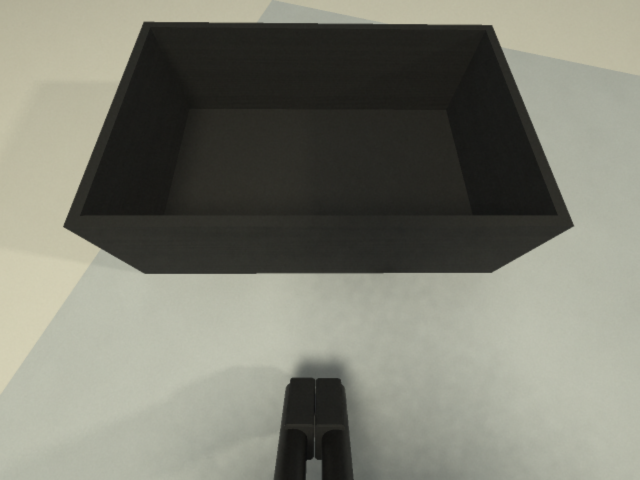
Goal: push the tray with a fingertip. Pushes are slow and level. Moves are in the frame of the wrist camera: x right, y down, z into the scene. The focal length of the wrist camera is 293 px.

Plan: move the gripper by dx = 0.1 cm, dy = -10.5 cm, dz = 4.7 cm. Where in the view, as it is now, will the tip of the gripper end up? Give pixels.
[318, 153]

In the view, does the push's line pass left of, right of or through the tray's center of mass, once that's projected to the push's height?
Through it

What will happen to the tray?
It slides along with almost no turn.
